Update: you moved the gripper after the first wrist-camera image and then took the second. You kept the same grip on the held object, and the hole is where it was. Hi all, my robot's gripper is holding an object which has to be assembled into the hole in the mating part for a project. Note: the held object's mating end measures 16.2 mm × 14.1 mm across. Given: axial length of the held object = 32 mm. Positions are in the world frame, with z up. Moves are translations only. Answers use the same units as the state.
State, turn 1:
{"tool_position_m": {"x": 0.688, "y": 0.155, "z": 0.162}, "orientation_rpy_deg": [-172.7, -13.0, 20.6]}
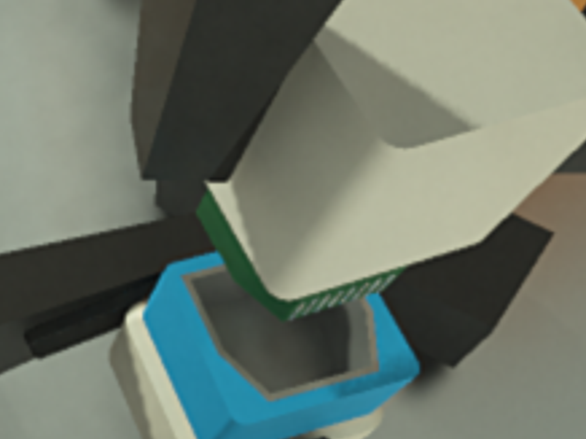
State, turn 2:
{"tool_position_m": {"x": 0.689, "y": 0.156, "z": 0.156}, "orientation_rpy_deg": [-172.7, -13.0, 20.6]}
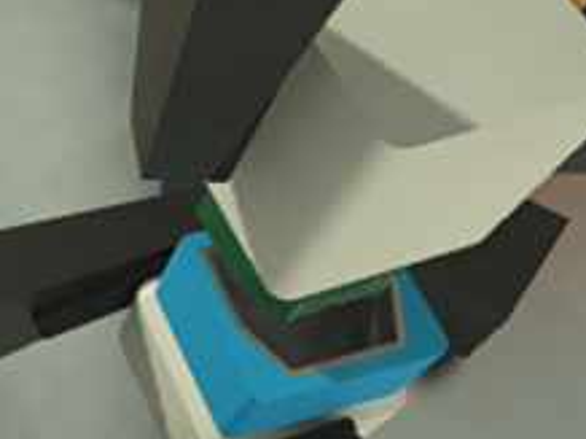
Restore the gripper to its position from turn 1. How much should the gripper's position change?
{"x": -0.001, "y": -0.001, "z": 0.006}
